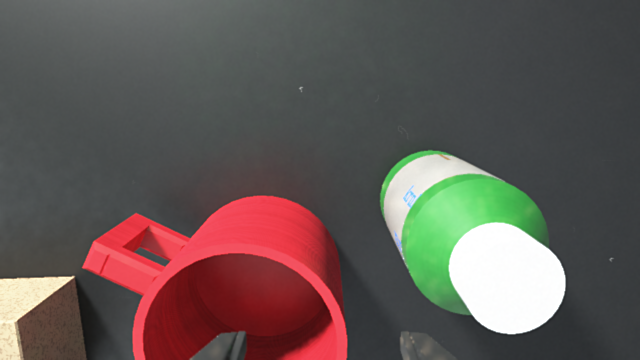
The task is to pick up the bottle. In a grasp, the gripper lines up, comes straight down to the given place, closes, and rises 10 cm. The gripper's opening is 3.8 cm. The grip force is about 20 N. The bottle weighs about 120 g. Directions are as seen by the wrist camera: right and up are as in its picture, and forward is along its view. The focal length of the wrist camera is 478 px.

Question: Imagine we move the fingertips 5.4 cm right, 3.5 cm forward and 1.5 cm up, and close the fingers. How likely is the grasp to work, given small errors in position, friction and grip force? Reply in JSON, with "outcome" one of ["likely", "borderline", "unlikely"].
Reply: {"outcome": "likely"}

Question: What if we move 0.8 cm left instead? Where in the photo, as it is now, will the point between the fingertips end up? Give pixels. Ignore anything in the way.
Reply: [289, 340]

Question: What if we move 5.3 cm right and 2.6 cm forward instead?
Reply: [497, 311]

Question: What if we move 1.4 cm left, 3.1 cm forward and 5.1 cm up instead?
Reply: [278, 145]

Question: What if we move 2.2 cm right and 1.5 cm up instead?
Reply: [411, 279]

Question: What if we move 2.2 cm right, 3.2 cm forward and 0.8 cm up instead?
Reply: [393, 279]

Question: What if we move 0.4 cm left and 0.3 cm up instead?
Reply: [307, 327]

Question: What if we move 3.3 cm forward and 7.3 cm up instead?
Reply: [322, 73]

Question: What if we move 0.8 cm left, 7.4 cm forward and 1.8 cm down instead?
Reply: [301, 322]
